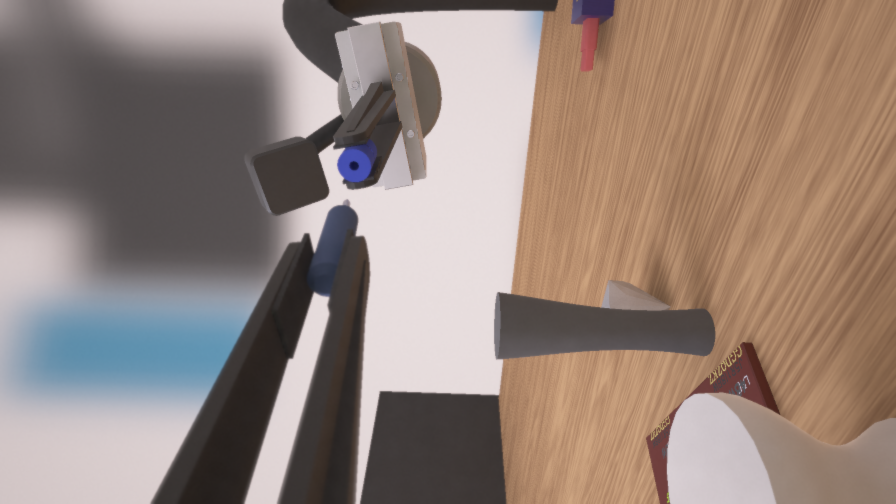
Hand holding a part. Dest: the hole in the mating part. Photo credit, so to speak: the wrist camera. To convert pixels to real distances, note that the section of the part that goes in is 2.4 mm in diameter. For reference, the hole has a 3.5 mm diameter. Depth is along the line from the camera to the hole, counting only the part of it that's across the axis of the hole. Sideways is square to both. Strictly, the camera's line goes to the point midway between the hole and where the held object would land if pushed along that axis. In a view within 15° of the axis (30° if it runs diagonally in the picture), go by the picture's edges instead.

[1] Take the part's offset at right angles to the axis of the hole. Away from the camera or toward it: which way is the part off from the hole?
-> away
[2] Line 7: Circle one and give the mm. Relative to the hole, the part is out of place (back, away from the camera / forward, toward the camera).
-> Back, away from the camera, 3.8 mm
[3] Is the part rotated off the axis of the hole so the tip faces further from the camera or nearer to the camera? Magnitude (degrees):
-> nearer, 1 deg
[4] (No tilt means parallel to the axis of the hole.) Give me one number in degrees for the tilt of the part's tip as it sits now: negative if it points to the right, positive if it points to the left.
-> +4°
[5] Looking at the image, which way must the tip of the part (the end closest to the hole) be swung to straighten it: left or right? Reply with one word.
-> right
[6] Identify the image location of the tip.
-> [347, 199]
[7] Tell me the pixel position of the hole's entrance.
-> [354, 165]
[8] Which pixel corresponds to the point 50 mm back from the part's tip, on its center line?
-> [328, 276]
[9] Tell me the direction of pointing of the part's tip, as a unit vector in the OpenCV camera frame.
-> [-0.09, -0.45, 0.89]
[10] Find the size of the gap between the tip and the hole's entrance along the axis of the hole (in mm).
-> 23.7 mm
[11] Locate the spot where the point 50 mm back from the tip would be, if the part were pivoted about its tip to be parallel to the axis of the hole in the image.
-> [315, 267]
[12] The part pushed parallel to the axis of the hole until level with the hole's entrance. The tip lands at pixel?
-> [357, 178]
